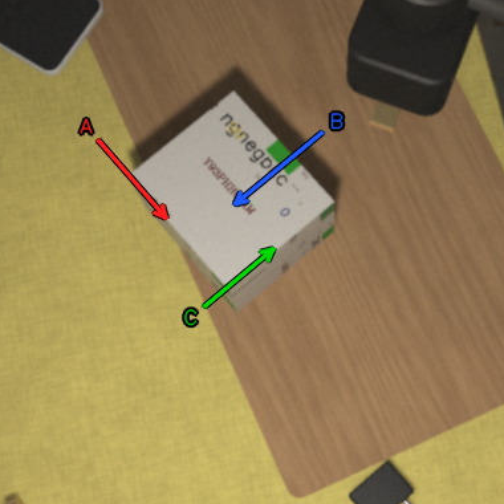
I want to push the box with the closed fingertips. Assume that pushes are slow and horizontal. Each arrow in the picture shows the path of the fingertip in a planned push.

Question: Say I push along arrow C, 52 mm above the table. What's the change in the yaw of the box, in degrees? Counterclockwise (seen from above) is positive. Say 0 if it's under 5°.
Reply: 34
